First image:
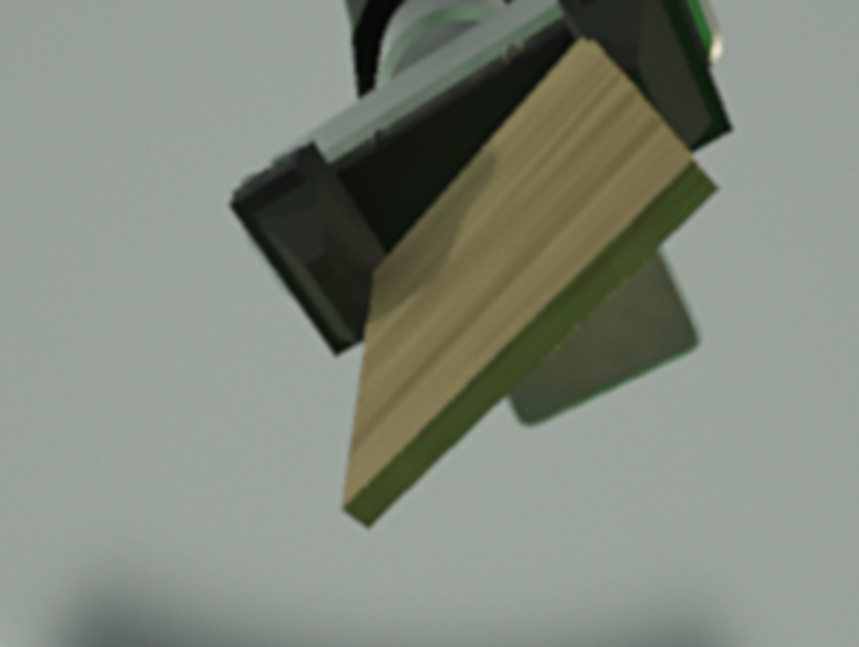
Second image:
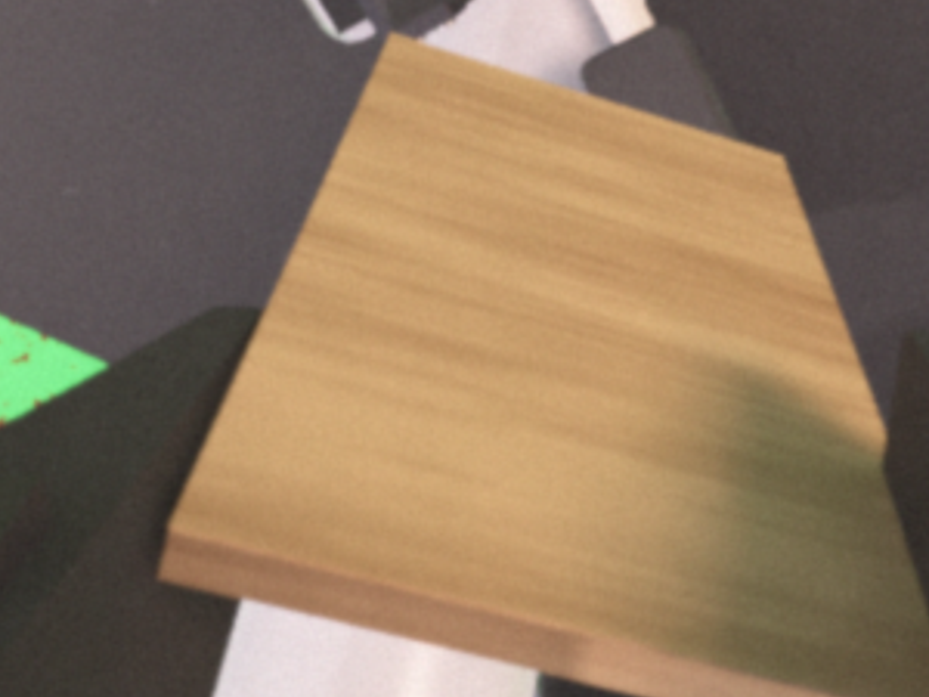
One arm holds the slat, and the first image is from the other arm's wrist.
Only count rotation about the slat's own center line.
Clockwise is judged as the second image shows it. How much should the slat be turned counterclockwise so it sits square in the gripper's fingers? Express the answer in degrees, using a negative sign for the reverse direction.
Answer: 18
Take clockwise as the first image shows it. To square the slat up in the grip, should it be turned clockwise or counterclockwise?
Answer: clockwise
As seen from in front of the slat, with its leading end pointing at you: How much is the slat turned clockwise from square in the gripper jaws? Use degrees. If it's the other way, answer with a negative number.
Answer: -18
